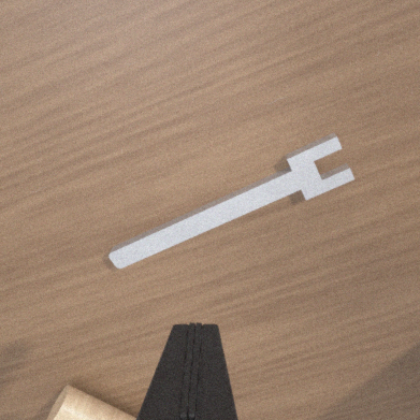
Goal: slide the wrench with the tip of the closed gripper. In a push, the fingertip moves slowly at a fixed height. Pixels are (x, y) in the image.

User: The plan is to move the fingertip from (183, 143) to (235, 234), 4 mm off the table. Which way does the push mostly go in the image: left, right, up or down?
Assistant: down

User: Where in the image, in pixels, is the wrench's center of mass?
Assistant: (232, 205)

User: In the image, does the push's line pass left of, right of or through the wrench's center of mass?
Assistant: Left of it

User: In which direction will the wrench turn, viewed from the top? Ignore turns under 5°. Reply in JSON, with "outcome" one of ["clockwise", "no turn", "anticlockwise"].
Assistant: {"outcome": "anticlockwise"}
